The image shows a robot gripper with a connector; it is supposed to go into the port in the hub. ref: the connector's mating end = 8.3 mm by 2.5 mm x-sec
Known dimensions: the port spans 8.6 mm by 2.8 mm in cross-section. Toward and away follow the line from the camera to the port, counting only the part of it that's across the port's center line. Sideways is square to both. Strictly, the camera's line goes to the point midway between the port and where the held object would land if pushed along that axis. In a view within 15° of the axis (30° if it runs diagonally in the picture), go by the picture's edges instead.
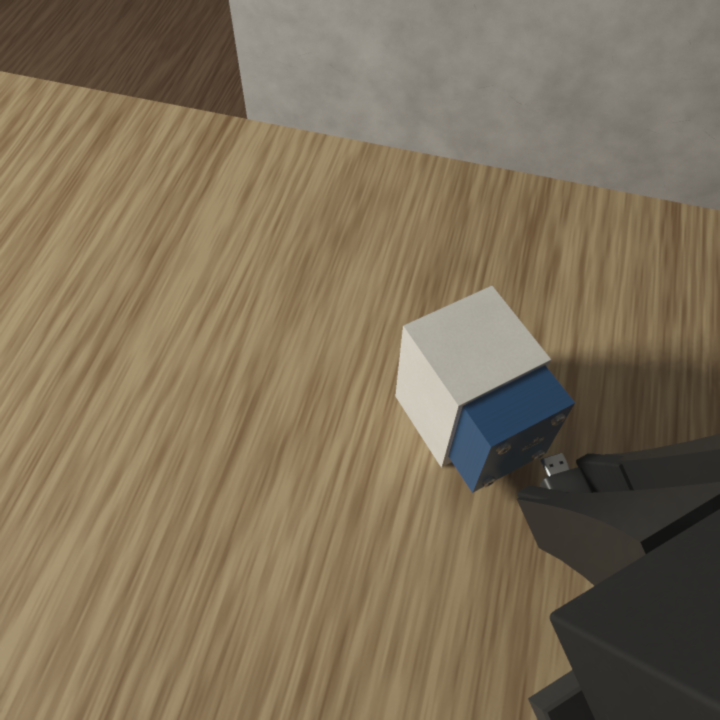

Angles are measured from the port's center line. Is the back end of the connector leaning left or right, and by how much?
Left, 11°

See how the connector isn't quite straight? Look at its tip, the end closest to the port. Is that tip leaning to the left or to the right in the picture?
Right

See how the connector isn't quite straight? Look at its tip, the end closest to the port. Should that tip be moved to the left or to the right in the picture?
Left

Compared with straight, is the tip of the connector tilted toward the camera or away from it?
The tip is tilted 5° away from the camera.

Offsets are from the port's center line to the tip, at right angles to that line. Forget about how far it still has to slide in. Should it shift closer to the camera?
Yes

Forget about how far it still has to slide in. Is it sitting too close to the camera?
No

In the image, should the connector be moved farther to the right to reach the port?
No

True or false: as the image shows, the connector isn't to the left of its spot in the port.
True
